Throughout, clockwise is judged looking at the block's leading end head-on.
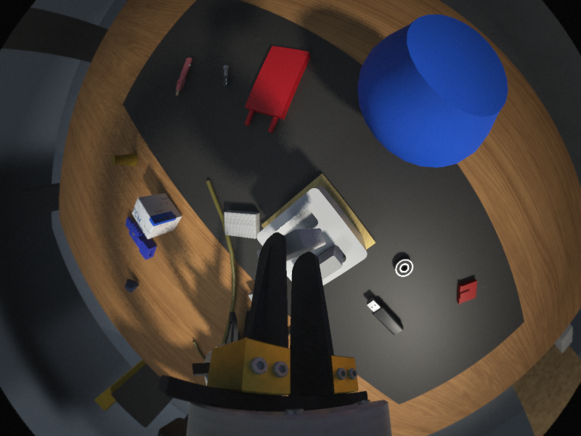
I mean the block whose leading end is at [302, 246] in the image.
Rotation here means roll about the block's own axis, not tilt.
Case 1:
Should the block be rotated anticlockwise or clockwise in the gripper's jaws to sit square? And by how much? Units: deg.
Clockwise, 7°
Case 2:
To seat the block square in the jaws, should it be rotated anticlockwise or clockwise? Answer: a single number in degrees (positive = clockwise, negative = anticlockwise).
+7
